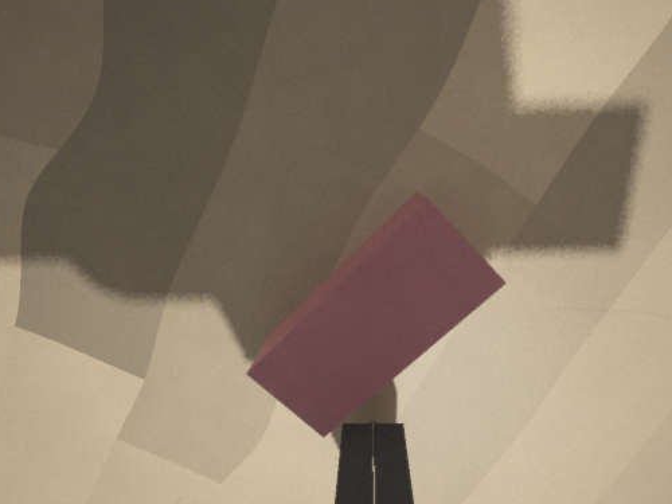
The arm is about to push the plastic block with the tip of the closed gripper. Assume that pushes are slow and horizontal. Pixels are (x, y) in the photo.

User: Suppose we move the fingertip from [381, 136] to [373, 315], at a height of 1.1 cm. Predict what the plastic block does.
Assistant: It slides, and turns clockwise by about 45° (seen from above).
